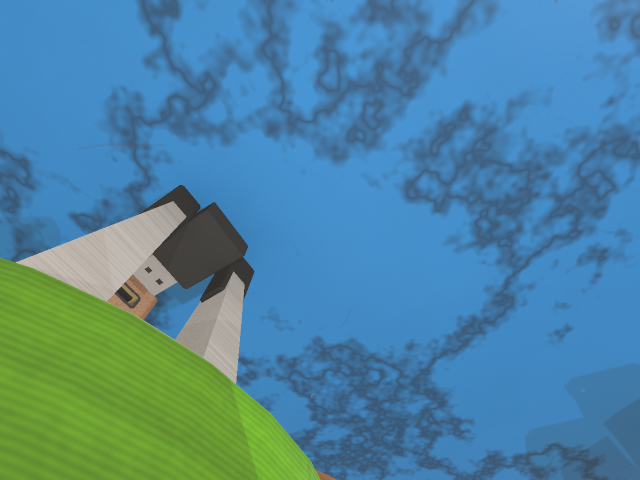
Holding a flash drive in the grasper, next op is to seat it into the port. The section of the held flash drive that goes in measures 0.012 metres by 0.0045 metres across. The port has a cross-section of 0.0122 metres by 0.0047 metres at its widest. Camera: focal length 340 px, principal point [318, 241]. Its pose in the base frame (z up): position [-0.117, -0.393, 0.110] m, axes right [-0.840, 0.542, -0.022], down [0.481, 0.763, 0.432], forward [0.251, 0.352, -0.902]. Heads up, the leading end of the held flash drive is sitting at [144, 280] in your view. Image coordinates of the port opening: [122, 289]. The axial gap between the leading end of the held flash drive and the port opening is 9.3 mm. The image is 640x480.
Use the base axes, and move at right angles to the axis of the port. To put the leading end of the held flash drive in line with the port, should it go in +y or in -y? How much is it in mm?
-y, 1.3 mm
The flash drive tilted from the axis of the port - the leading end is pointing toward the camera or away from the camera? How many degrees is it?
toward, 3°
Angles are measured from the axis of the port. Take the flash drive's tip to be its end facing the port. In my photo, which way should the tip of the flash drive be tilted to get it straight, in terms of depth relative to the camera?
Away from the camera
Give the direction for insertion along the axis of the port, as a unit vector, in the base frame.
[1.00, 0.00, 0.00]
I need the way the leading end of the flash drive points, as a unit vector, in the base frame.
[1.00, -0.03, 0.05]
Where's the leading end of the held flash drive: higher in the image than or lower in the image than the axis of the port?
lower
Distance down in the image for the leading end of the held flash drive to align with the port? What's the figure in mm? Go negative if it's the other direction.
-1.3
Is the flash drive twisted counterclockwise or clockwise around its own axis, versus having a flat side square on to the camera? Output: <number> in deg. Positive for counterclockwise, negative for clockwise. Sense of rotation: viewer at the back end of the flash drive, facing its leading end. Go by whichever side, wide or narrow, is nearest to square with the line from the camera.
+12
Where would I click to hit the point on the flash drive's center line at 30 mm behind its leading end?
[214, 238]
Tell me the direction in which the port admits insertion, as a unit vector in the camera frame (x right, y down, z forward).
[-0.84, 0.48, 0.25]
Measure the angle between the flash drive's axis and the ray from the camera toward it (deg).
52°
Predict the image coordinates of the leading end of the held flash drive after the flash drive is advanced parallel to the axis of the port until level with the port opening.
[124, 292]
